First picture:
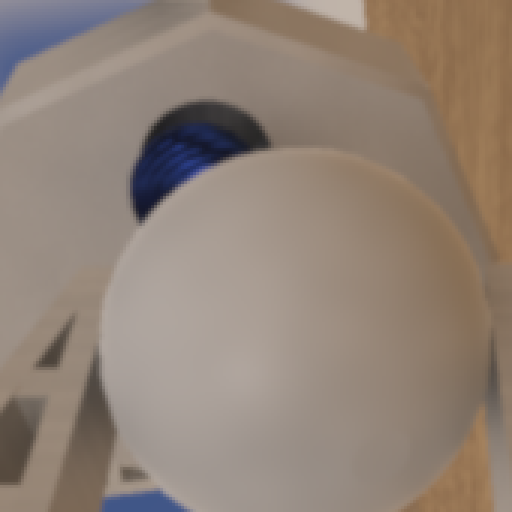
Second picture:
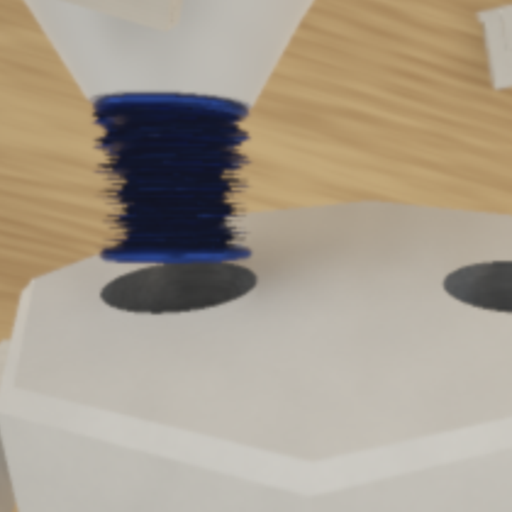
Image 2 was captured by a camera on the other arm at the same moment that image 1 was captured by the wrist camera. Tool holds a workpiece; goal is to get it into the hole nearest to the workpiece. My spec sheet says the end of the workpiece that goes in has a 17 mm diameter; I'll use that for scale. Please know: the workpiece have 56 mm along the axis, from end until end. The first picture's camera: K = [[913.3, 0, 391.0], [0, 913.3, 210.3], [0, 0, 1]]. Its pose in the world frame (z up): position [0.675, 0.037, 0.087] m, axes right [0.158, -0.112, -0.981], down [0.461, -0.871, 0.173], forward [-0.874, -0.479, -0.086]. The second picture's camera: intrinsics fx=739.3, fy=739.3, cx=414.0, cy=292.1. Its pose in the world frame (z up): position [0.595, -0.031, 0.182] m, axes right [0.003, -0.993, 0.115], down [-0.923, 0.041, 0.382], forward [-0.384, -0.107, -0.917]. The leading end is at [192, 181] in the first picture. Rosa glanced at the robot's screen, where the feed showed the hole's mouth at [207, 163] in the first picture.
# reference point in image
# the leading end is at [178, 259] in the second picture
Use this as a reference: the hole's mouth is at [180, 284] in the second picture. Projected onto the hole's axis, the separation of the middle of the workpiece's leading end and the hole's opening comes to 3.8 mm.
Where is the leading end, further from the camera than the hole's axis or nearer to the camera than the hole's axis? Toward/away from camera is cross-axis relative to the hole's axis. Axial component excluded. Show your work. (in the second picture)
The second picture: leading end at [178, 259], hole at [180, 284]
The first picture: leading end at [192, 181], hole at [207, 163]
Let g be the gap along the axis, d the offset away from the second picture's camera, and s the offset to the right in the second picture
s ≈ 0.0 mm
In the second picture it looks 2.9 mm out along the axis: 0.94 g + 0.33 d = 2.9
In the first picture it looks -1.9 mm across the axis (right is positive): 0.92 d + 0.39 s = -1.9
Solving: g = 3.8 mm, d = -2.1 mm
=> nearer

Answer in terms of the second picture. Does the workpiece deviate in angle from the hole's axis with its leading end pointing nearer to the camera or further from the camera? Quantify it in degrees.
nearer, 15 degrees

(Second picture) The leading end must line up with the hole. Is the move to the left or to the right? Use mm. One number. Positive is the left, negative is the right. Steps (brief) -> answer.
Leading end at [178, 259], hole at [180, 284]
Gap along the axis ≈ 3.8 mm
Pushed straight in, it lands at [182, 291]
Its miss has a component of 0.4 px to the right
Scale that way ≈ 9.11 px/mm
Offset = 0.4 / 9.11 = 0.0 mm
=> 0.0

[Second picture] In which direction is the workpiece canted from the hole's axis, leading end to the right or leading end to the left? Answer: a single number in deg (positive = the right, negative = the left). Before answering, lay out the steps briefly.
Leading end at [178, 259]
20 mm back along its center line: [171, 76]
If it were straight, that would be at [155, 73]
The difference has a component of 16.2 px to the right
At about 9.92 px/mm, that's 16.2 / 9.92 = 1.6 mm
Its rear end leans asin(1.6 / 20) = 5° that way, so its leading end points to the left
=> -5

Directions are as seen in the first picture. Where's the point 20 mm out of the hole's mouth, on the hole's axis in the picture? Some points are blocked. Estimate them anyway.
[209, 235]

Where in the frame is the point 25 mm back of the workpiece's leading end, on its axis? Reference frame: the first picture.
[254, 272]

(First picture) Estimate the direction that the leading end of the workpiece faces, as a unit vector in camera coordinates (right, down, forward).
[-0.44, -0.41, 0.80]

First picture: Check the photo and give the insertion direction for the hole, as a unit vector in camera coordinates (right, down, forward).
[-0.18, -0.46, 0.87]

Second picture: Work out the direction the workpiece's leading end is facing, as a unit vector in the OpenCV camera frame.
[0.00, 1.00, 0.10]

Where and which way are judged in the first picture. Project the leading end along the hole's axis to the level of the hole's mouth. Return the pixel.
[192, 169]
